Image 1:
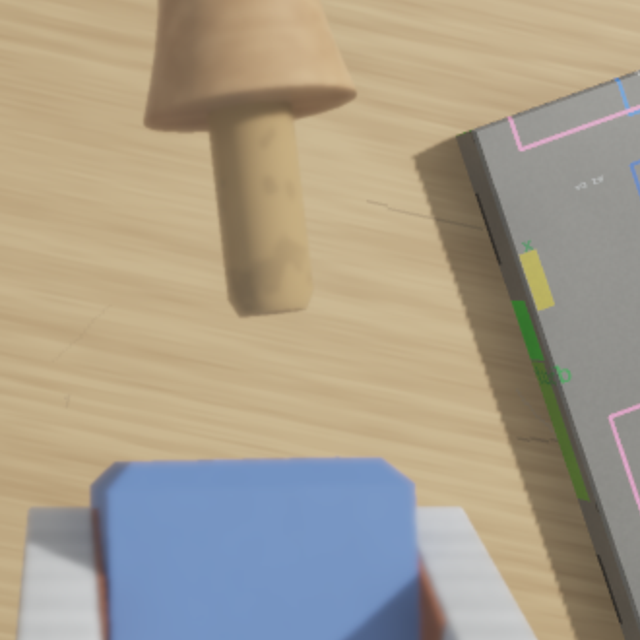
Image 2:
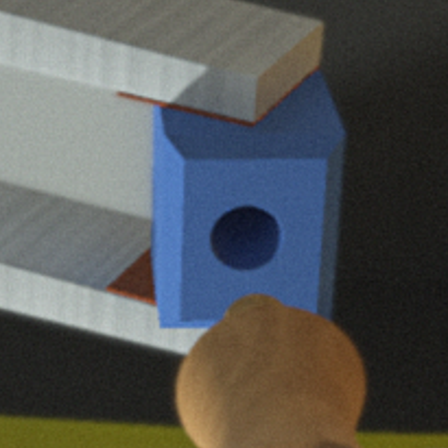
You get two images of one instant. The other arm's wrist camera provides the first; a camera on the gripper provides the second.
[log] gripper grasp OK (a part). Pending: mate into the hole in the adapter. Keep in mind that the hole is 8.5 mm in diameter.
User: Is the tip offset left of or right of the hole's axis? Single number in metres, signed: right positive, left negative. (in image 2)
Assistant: -0.0011

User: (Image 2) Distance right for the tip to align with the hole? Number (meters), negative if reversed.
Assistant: 0.0011

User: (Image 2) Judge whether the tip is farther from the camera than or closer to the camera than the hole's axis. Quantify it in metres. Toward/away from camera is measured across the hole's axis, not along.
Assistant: Farther, 0.0035 m

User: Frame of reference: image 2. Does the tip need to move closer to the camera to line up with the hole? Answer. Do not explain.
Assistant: Yes

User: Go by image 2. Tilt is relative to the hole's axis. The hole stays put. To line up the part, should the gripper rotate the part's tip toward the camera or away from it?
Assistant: Rotate the tip 5° toward the camera.

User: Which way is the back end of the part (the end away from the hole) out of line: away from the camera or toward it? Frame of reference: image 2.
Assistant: Toward it

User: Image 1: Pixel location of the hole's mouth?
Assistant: (236, 459)

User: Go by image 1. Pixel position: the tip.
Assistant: (272, 312)

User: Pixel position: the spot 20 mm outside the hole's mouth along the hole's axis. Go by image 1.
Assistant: (229, 239)

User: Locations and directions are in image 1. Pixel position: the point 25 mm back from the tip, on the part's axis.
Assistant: (240, 40)

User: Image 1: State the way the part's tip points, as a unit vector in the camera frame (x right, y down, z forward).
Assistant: [0.11, 0.99, -0.03]

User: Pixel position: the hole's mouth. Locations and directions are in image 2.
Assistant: (246, 238)

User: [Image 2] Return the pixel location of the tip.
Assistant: (255, 319)

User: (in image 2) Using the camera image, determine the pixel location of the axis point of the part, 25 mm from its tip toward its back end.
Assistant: (277, 419)

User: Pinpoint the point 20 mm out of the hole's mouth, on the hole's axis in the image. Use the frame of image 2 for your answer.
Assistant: (265, 319)

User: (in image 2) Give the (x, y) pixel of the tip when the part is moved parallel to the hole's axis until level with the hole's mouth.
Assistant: (243, 265)

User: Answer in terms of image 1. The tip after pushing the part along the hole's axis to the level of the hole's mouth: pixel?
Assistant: (276, 459)
